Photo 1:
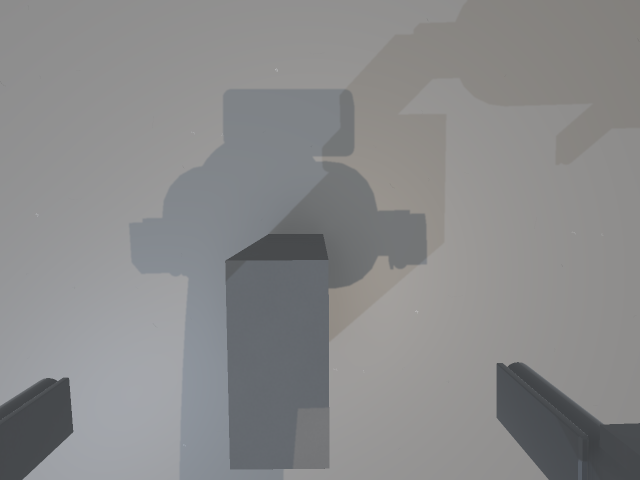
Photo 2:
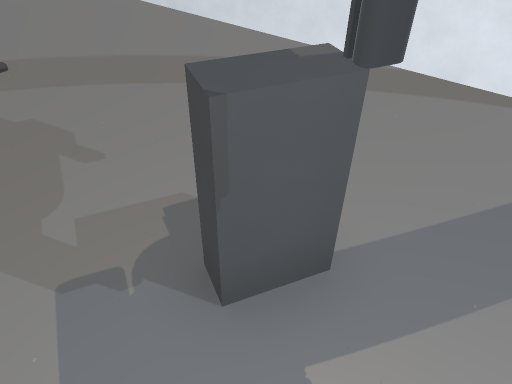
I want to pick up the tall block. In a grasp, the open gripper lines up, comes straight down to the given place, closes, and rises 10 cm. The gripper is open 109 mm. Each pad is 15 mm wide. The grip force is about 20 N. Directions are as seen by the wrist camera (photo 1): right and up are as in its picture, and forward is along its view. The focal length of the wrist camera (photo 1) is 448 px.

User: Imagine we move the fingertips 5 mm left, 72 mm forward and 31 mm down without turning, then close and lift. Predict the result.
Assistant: It's held firmly, and lifts cleanly.

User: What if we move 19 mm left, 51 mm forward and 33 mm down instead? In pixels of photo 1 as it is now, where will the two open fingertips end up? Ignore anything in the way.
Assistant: [96, 442] and [390, 432]

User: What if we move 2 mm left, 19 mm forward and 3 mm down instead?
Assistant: [99, 390] and [463, 378]

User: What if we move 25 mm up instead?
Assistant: [72, 308] and [495, 294]

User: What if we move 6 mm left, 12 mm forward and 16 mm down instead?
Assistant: [74, 447] and [459, 434]

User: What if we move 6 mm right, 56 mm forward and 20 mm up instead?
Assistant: [169, 298] and [454, 289]

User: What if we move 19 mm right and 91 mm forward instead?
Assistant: [222, 331] and [458, 323]

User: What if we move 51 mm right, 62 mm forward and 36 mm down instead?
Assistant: [288, 438] and [563, 429]
